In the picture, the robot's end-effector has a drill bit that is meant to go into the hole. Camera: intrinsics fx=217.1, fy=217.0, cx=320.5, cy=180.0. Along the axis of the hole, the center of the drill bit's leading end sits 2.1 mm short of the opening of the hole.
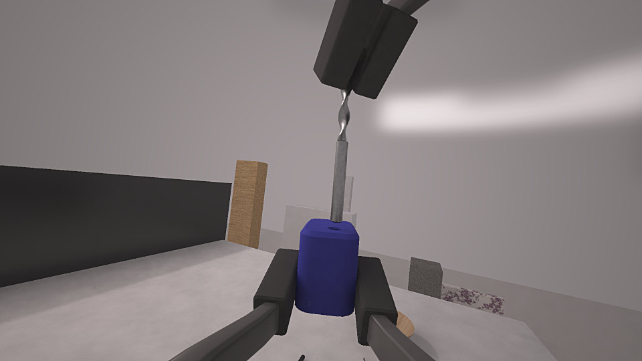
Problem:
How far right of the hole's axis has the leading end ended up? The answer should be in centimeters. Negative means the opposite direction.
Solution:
0.0
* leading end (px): (336, 222)
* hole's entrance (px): (335, 228)
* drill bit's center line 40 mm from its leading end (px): (345, 96)
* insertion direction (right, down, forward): [-0.08, 1.00, -0.03]
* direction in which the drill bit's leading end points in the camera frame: [-0.08, 1.00, -0.03]
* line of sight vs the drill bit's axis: 81°
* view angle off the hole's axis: 79°
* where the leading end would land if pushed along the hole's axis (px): (335, 228)
